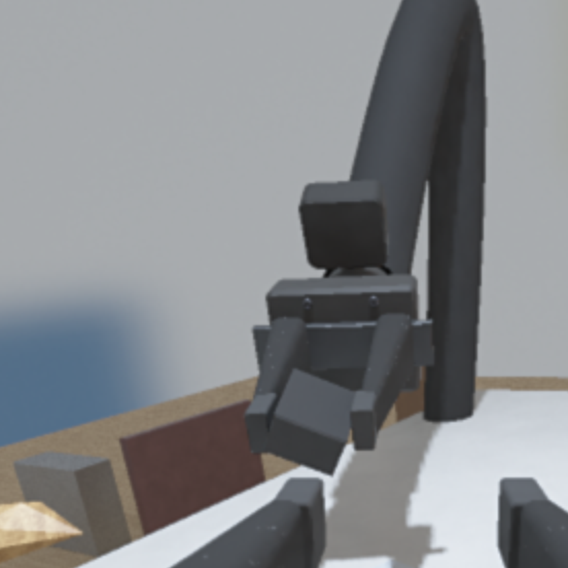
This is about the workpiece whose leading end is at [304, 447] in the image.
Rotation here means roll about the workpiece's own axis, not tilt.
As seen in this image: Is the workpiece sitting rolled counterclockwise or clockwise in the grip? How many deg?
25 degrees clockwise
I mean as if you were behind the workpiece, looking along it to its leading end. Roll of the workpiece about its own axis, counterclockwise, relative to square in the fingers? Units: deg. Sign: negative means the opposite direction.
25
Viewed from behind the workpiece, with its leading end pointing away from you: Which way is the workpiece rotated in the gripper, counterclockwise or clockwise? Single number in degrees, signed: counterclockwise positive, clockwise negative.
25
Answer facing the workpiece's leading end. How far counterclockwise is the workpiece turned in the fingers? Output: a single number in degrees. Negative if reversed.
-25
